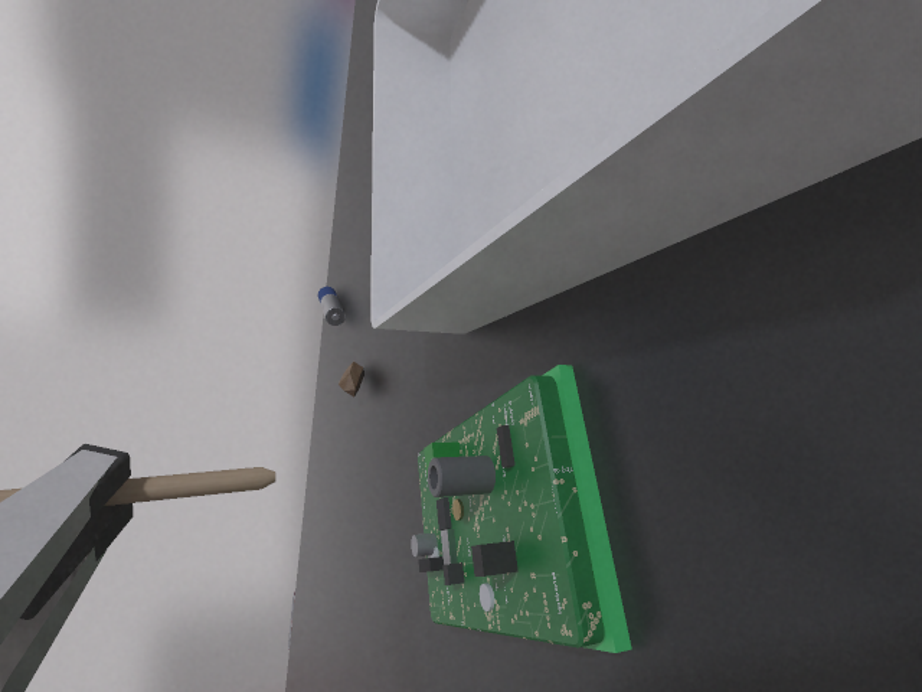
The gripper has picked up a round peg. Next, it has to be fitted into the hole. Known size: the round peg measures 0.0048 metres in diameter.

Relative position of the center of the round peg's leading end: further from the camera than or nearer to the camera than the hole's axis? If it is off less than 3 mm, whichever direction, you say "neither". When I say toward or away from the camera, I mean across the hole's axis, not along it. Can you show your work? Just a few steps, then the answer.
Tip at (275, 476), hole at (433, 477)
Gap along the axis ≈ 37.4 mm
Pushed straight in, it lands at (435, 468)
Its miss has a component of 2.1 px nearer to the camera
Scale that way ≈ 1.42 px/mm
Offset = 2.1 / 1.42 = 1.5 mm
Answer: neither
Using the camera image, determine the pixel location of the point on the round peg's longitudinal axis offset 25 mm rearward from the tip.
(143, 489)
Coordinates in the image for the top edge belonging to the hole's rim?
(433, 465)
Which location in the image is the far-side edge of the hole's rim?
(429, 477)
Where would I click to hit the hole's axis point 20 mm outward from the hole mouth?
(353, 481)
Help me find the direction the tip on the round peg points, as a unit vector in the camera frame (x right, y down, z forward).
[0.93, -0.01, 0.37]
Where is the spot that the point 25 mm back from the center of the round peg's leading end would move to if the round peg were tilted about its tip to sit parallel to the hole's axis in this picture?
(142, 483)
